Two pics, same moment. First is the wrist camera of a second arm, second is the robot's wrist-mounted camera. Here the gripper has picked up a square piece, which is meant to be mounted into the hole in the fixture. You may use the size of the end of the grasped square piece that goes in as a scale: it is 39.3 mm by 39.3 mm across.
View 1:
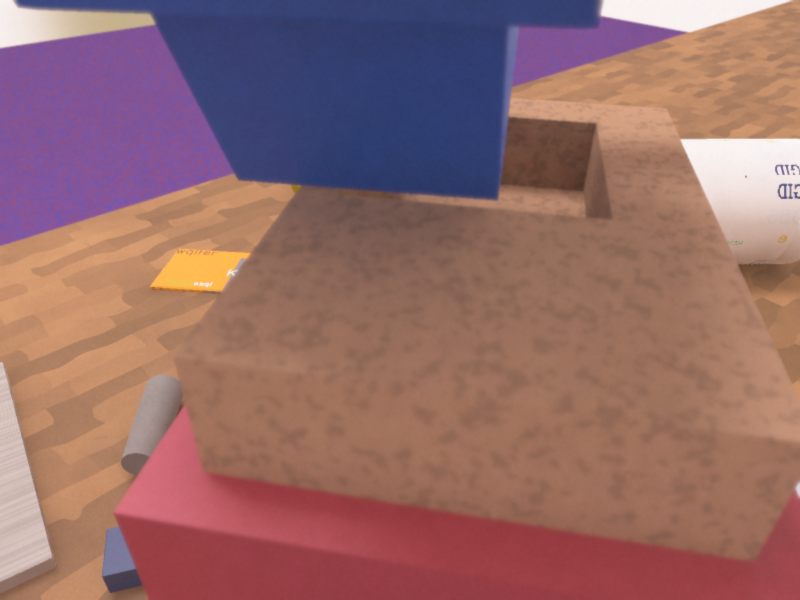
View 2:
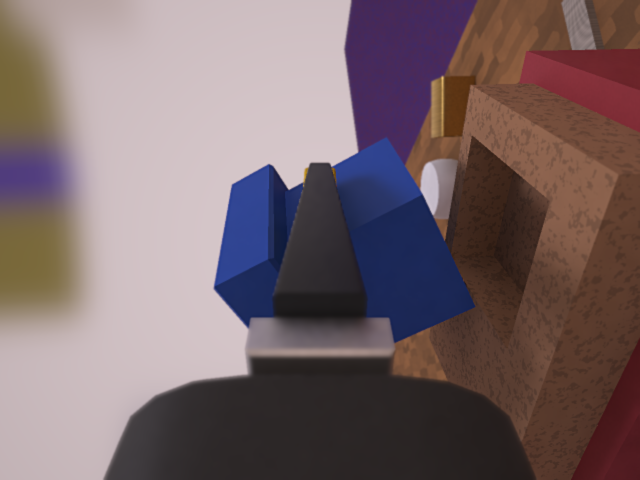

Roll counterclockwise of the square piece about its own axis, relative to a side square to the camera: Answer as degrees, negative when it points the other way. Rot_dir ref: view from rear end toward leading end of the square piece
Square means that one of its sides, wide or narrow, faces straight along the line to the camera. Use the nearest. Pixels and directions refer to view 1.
-17

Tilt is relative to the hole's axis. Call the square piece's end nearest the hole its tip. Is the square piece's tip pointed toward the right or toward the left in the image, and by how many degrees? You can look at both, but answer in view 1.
Toward the right, 5°

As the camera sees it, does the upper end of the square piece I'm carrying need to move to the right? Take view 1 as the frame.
Yes

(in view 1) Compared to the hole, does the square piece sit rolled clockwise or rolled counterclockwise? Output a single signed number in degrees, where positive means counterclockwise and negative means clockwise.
0

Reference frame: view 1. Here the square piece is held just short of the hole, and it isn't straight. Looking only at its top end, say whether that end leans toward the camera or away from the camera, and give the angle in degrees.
Toward the camera, 28°

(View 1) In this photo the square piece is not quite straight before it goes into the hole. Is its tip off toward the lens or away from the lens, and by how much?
Away from the lens, 28°

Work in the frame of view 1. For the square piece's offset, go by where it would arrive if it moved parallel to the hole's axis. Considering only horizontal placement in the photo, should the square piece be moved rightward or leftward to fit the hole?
It should be moved rightward.
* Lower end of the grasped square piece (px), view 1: (387, 90)
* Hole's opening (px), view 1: (482, 154)
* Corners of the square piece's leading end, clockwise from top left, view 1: (298, 3), (521, 10), (498, 200), (238, 180)
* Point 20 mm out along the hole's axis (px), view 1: (493, 28)
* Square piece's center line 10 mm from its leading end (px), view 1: (379, 40)
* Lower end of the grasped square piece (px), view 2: (428, 217)
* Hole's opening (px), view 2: (488, 236)
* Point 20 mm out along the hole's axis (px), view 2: (412, 240)
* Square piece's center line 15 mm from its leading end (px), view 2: (381, 240)
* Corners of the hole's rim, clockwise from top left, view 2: (471, 135), (550, 201), (507, 349), (450, 258)
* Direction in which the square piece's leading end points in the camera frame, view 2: [0.88, -0.45, -0.18]
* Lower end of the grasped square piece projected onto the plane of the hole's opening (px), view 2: (463, 215)
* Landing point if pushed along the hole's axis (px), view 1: (387, 152)
